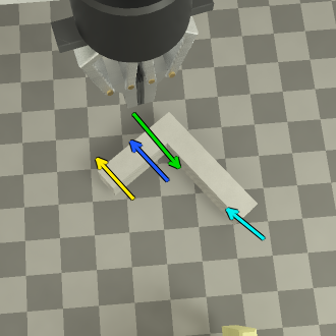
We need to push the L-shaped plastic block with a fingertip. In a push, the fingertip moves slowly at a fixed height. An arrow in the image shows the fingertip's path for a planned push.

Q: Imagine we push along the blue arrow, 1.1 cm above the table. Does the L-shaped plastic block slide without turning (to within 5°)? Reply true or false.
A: false
